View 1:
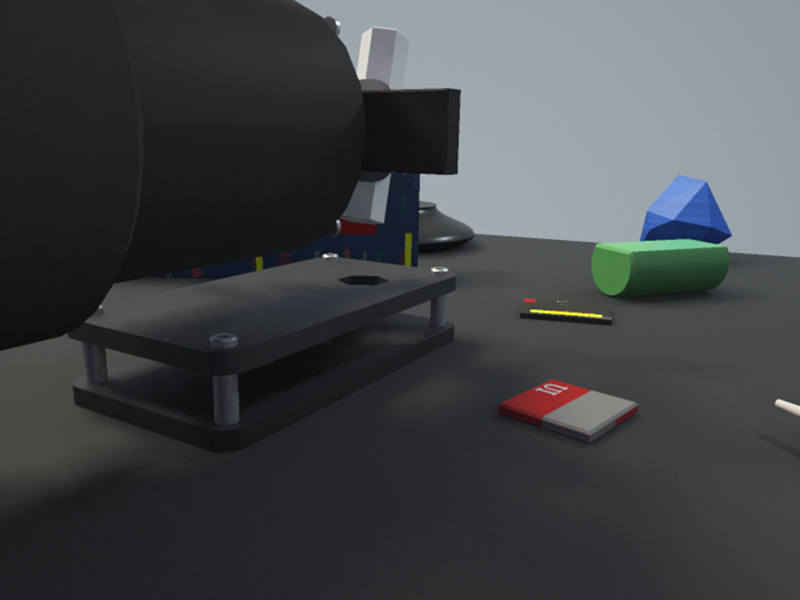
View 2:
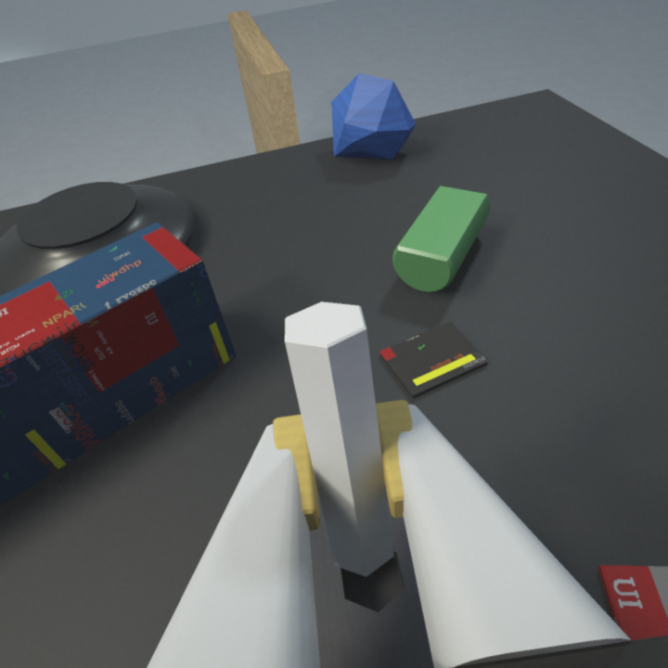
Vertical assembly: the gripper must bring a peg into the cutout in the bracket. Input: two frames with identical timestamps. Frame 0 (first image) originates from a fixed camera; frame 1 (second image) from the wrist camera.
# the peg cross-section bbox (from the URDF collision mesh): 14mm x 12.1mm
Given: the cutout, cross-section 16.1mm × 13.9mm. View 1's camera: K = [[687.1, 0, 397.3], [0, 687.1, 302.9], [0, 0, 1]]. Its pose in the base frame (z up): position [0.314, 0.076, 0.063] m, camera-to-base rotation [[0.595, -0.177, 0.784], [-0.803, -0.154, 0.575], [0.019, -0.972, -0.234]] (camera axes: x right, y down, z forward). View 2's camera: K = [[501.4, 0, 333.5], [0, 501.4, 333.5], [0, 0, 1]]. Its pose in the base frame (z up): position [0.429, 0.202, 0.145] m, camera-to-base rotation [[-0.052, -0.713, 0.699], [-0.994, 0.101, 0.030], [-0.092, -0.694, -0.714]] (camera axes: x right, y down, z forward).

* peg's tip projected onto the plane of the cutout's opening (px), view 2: [366, 576]
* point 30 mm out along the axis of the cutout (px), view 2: [365, 520]
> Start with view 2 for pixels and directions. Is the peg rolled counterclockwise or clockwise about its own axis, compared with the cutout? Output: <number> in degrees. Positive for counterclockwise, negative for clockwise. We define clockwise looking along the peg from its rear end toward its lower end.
-2
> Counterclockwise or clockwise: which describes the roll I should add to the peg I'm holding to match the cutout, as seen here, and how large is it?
Counterclockwise, 2°.
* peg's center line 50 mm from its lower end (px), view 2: [328, 346]
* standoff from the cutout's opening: 18 mm
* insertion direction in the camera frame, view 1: [-0.02, 0.97, 0.23]
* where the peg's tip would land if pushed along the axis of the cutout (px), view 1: [359, 279]
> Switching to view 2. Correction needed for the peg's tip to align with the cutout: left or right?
right
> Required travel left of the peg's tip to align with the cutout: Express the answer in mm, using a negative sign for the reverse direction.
-1
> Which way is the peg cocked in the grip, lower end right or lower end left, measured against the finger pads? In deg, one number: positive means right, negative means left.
1
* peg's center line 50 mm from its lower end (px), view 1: [383, 51]
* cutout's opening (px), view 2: [371, 575]
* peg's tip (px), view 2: [362, 546]
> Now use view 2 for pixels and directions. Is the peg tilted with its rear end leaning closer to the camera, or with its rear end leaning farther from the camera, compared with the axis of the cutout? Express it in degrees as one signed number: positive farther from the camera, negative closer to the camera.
15
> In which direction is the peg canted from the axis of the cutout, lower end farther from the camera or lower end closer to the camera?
closer
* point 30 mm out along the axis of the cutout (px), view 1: [364, 178]
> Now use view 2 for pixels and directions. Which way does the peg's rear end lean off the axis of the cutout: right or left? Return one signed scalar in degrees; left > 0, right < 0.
2
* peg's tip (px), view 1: [360, 220]
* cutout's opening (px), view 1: [363, 280]
